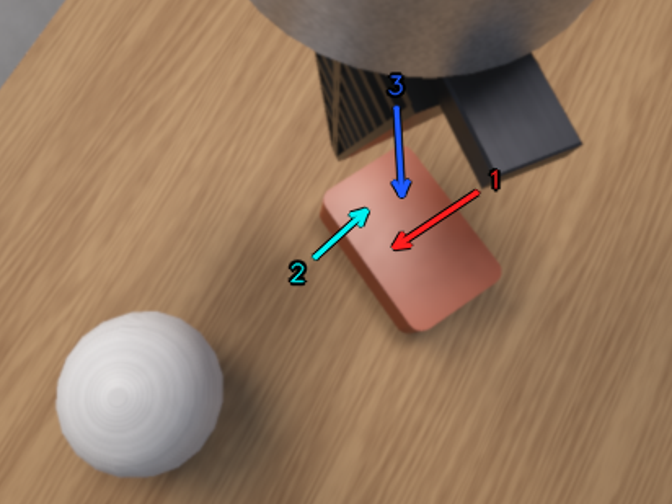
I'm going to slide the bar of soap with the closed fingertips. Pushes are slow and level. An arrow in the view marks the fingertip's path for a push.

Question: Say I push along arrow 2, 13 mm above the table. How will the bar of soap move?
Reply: It slides, and turns clockwise by about 20° (seen from above).
